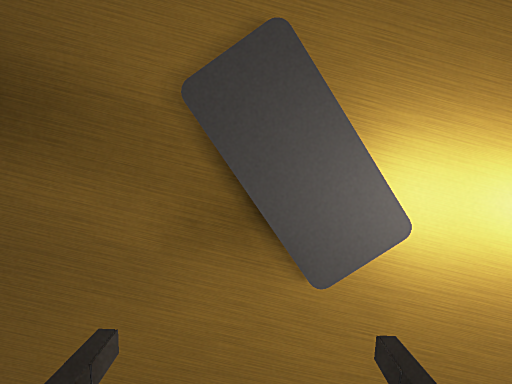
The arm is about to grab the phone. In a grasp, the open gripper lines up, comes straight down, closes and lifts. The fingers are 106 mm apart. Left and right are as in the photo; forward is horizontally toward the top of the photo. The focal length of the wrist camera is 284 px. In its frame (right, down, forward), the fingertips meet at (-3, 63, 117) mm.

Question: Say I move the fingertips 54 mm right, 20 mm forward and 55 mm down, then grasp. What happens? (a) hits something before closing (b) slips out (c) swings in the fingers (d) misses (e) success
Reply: b

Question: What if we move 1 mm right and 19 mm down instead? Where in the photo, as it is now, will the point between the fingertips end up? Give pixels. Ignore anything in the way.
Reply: (249, 317)

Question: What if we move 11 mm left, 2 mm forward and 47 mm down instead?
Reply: (229, 286)

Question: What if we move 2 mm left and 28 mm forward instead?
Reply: (241, 280)

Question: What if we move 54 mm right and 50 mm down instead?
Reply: (341, 287)
